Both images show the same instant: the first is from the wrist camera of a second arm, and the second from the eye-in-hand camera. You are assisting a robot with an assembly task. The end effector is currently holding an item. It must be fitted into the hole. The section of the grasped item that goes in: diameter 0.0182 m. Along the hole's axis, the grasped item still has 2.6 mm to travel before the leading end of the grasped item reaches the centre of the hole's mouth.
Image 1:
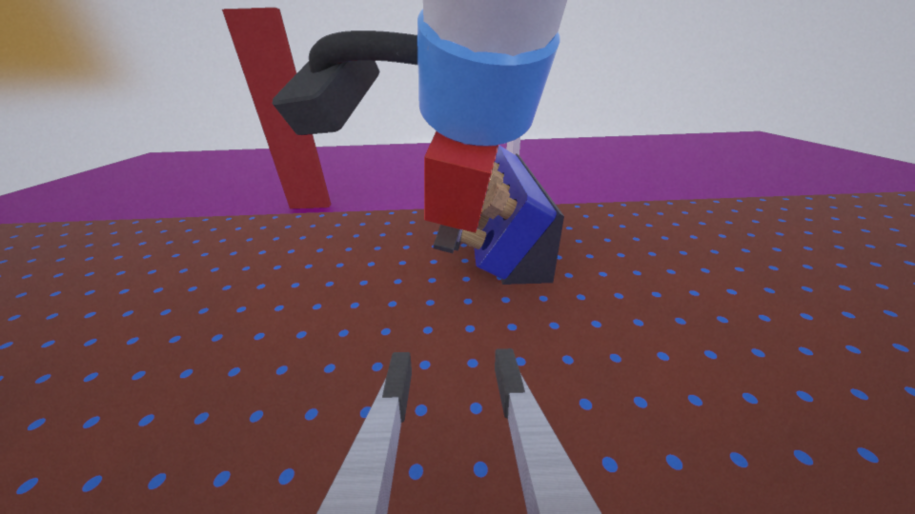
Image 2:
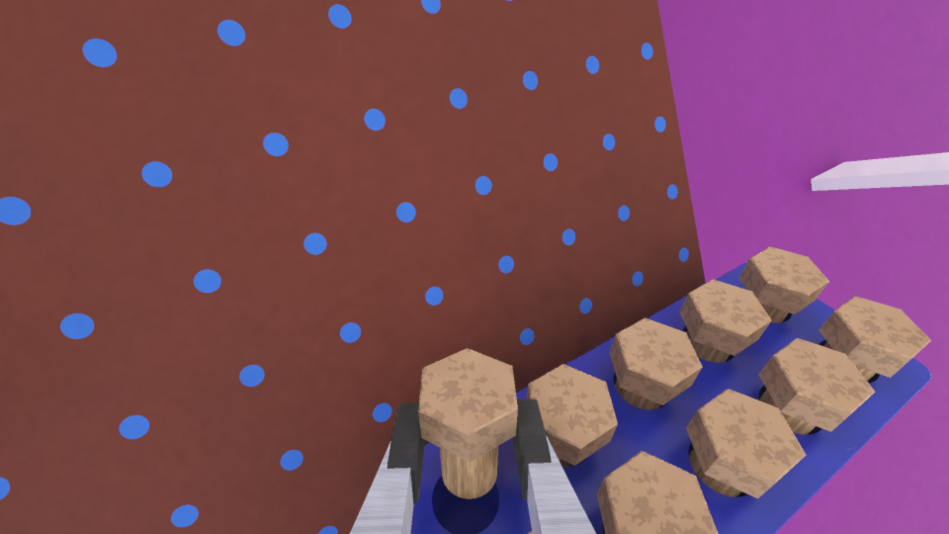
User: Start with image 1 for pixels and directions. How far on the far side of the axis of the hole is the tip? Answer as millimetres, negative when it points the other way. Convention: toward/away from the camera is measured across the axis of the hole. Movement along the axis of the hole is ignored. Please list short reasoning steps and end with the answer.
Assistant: Image 1: tip at (481,240), hole at (487,240)
Image 2: tip at (469,471), hole at (465,498)
Let g be the gap along the axis, d the offset away from image 1's camera, and s the offset downward in image 1
s ≈ 3.4 mm
In image 1 it looks 4.7 mm out along the axis: 0.94 g + 0.33 d = 4.7
In image 2 it looks 1.7 mm across the axis (right is positive): 0.64 d - 0.77 s = 1.7
Solving: g = 2.6 mm, d = 6.7 mm
Answer: 6.7
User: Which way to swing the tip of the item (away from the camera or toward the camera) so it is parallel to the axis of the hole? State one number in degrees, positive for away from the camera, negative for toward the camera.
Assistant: 6
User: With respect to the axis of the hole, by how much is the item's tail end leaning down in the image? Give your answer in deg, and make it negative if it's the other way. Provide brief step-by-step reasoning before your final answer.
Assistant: Tip at (481,240)
10 mm back along its center line: (472,237)
If it were straight, that would be at (473,236)
The difference has a component of 0.9 px down in the image
At about 1.04 px/mm, that's 0.9 / 1.04 = 0.9 mm
Its tail end leans asin(0.9 / 10) = 5° that way, so its tip points up in the image
Answer: 5
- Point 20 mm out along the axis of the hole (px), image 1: (469,230)
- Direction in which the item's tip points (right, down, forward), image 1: [0.92, 0.37, 0.16]
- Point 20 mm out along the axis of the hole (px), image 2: (464,471)
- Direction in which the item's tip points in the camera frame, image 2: [0.01, 0.82, 0.57]
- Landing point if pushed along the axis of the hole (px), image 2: (469,474)
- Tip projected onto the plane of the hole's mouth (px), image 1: (484,242)
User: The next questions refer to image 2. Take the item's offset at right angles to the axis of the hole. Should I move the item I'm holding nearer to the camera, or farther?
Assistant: I should move it nearer.
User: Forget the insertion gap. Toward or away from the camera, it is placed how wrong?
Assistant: Too far away from the camera
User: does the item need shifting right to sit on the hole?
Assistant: no
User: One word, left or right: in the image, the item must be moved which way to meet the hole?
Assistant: left
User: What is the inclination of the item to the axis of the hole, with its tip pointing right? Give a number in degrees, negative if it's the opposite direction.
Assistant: 0
